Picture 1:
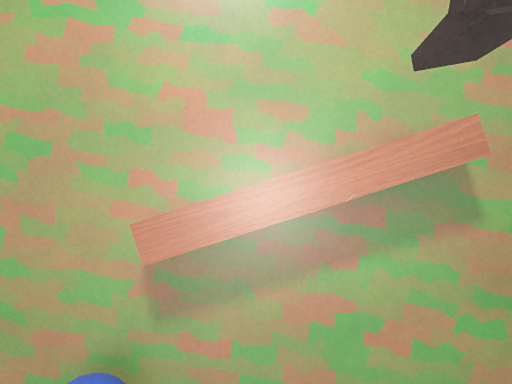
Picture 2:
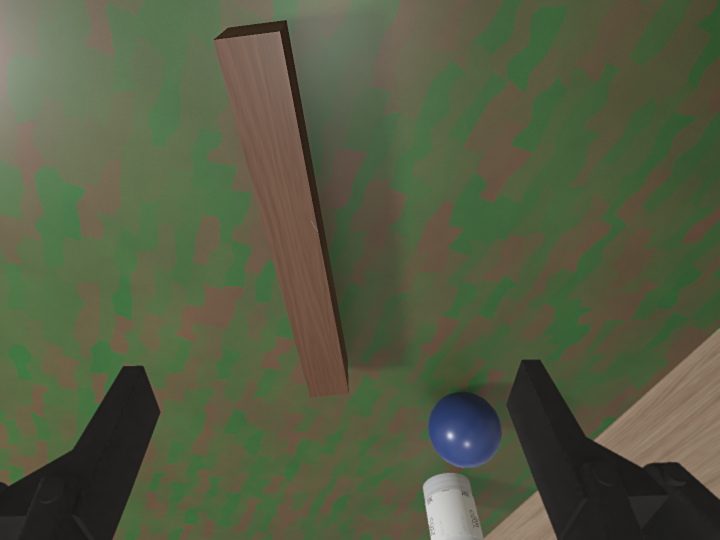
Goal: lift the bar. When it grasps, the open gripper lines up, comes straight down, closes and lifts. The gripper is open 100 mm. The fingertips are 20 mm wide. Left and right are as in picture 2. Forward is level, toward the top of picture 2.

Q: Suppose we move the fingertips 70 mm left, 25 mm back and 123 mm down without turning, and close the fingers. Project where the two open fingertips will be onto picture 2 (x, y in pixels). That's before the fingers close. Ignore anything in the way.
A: (105, 235) and (299, 235)

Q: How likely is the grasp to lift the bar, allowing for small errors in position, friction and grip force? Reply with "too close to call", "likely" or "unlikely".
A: unlikely

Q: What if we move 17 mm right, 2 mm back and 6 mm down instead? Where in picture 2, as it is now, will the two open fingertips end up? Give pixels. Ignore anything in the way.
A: (220, 375) and (560, 369)

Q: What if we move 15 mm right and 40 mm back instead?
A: (231, 469) and (532, 460)

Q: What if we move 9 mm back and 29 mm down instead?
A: (188, 337) and (481, 333)

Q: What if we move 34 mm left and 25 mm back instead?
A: (61, 449) and (390, 441)

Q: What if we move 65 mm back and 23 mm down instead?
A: (215, 449) and (463, 443)

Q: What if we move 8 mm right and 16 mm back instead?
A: (194, 424) and (527, 416)
